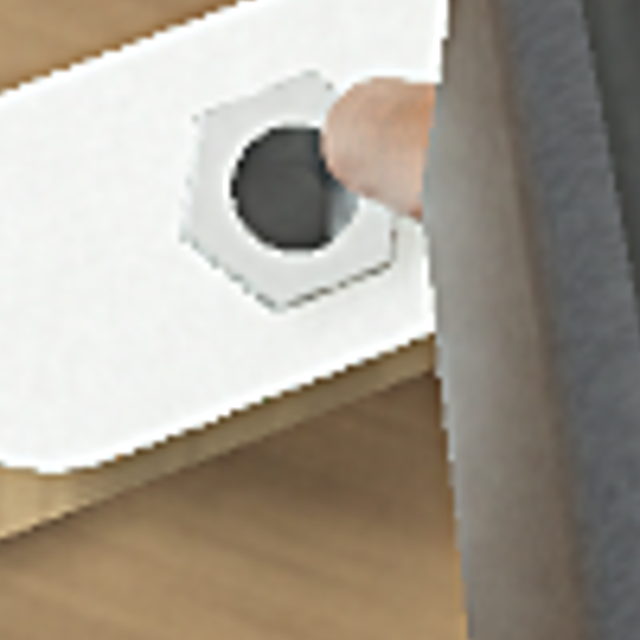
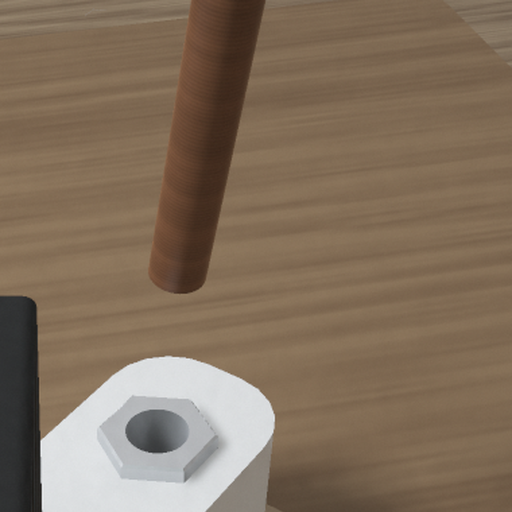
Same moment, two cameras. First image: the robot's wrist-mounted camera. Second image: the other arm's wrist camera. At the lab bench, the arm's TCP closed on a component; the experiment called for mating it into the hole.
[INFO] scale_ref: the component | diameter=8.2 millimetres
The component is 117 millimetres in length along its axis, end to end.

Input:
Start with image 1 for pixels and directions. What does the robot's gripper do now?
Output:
Tilt the component's rear end 10 deg toward the top of the picture, pivoting on its tip. Move the component 2.9 mm to the left. Then push it straight in.
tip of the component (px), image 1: (383, 138)
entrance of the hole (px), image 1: (295, 188)
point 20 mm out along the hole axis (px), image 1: (324, 154)
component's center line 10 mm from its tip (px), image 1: (407, 145)
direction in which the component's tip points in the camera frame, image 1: [-0.03, 0.01, 1.00]
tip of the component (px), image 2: (177, 273)
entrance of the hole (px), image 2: (157, 430)
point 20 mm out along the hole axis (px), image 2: (158, 330)
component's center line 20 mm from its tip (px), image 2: (198, 158)
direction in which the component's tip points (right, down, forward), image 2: [-0.06, 0.63, 0.77]
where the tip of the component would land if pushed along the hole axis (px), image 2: (173, 424)
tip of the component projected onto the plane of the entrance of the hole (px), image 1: (333, 189)
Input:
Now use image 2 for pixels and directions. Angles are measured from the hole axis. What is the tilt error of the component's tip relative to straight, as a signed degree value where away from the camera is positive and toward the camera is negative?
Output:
+8°
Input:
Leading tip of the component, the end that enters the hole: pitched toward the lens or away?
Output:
Away
